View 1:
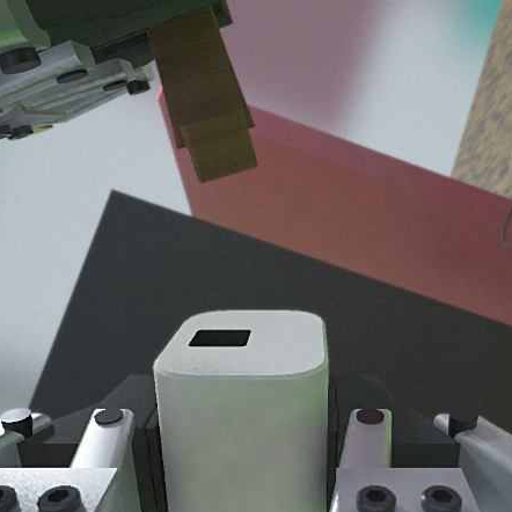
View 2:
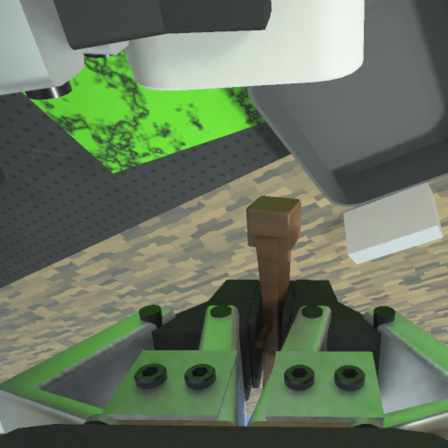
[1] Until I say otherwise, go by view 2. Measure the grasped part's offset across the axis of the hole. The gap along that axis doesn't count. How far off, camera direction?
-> 2.3 mm too far from the camera.
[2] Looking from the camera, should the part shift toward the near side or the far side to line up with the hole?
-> Near side
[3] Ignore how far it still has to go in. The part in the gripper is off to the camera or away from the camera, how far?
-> Away from the camera, 2.3 mm.
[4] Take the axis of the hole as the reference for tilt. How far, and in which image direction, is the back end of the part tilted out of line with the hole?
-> 7° to the left
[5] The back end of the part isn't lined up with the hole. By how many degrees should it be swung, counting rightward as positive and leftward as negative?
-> +7°
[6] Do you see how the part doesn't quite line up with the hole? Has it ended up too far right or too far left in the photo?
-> It's ended up too far right.
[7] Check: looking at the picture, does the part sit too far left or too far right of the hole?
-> Too far right
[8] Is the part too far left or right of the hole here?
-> right
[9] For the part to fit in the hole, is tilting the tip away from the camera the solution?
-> No
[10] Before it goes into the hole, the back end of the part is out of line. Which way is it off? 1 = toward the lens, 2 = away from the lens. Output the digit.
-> 1
